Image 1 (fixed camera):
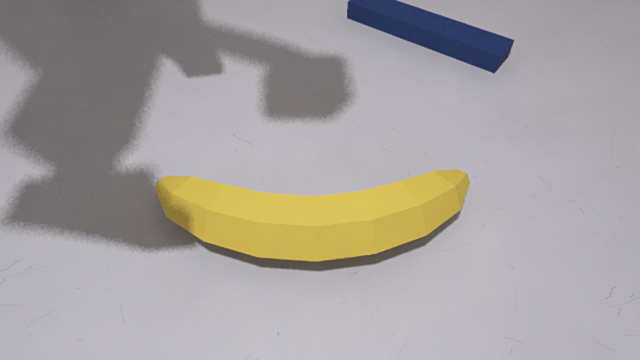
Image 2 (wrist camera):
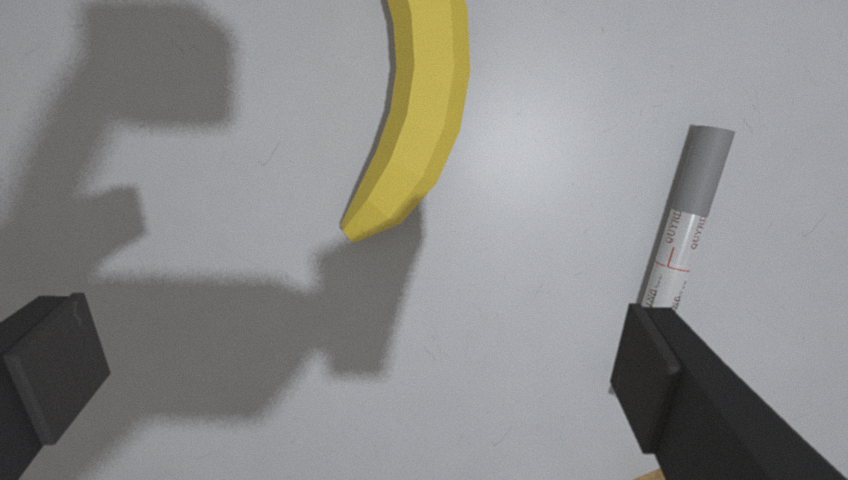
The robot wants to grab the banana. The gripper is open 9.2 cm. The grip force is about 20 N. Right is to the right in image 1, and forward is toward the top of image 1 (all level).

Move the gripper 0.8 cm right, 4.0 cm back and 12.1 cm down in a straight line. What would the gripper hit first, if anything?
Nothing
